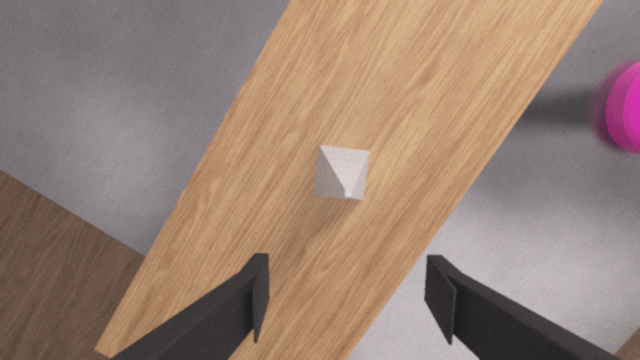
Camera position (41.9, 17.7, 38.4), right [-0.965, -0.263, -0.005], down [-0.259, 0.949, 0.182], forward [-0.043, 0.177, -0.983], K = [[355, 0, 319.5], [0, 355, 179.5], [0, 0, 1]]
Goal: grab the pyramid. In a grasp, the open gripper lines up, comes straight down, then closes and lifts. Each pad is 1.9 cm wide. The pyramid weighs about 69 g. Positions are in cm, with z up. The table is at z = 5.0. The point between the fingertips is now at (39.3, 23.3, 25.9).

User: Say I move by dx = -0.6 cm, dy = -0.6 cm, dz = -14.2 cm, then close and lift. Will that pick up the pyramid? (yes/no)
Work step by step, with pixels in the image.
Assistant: Open fingertips: (305, 189) and (381, 189)
Their height above the table: 6.7 cm
Way in: clear.
The fingers overlap it by 2.3 cm from their tips.
Width at the pads: 1.6 cm
Once gripped, the pads press on it about 15° from head-on.
Weight: about 69 g
Center of mass: (342, 177), 0.0 cm horizontally from the middle of where it's gripped
The pads can hold that.
Answer: yes

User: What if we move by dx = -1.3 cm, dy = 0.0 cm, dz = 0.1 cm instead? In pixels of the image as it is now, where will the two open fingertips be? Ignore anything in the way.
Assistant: (303, 285) and (459, 286)

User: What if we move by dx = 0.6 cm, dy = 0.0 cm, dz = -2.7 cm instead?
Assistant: (264, 246) and (394, 247)

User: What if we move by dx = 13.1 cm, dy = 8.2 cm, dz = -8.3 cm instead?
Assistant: (57, 283) and (150, 284)

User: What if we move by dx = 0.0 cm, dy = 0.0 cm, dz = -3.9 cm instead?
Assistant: (280, 240) and (402, 241)
